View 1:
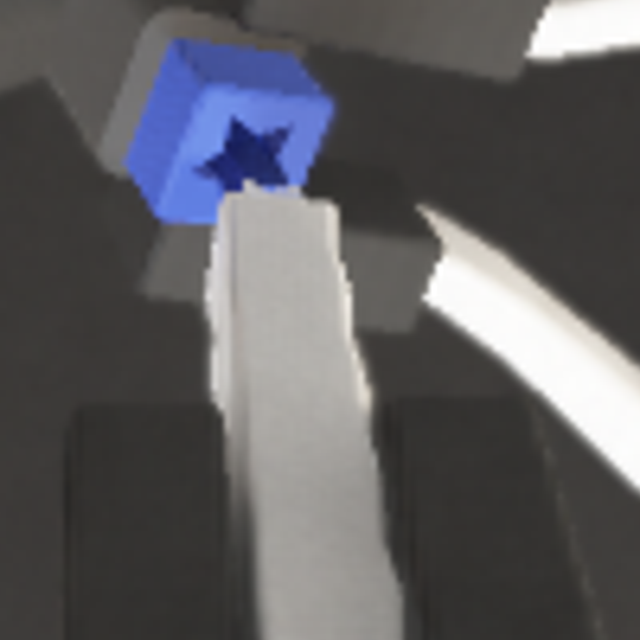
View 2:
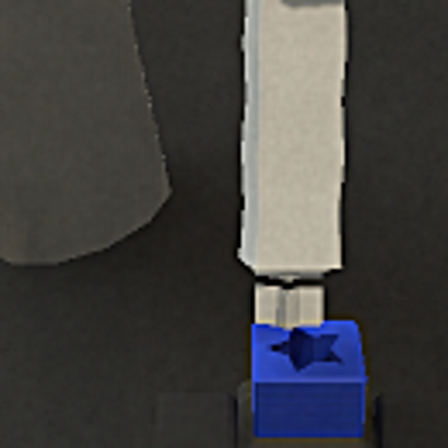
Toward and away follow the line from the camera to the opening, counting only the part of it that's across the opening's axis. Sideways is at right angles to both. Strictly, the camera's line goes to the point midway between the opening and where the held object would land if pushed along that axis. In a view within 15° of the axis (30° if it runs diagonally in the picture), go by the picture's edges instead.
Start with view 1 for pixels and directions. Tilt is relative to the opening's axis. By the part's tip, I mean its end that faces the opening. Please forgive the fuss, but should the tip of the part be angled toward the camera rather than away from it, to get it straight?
Yes

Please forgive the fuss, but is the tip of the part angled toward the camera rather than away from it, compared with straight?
No

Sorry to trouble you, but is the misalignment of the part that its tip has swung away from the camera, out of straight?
Yes

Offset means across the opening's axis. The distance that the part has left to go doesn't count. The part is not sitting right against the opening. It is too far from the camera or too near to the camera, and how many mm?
Too far from the camera, by 1.9 mm.

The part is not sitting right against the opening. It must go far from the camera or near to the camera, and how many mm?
Near to the camera, by 1.9 mm.

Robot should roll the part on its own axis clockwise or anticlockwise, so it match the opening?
clockwise

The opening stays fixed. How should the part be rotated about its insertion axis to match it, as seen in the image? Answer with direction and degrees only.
clockwise 11.3 degrees

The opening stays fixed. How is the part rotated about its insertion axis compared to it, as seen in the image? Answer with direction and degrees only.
counterclockwise 11.3 degrees

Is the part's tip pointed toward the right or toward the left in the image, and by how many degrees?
Toward the right, 12.4°

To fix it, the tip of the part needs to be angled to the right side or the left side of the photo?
It needs to be angled to the left side.

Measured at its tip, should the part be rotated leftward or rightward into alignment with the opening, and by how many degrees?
Leftward, 12.4°
